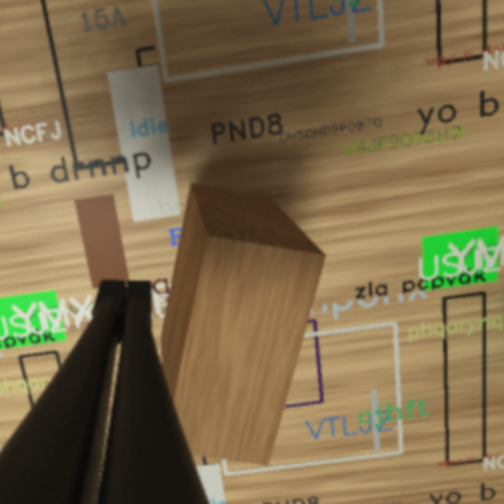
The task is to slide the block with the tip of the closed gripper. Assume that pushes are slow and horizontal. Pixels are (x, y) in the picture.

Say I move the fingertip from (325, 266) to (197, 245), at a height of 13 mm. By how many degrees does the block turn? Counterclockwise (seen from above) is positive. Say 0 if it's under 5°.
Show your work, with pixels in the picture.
In the picture, it goes mostly left.
The center of mass is at (223, 304). Projected to the push's height, it's at (216, 278).
The push's line passes above the center of mass.
Pushing left, above the center of mass, turns it counterclockwise.
Answer: 48
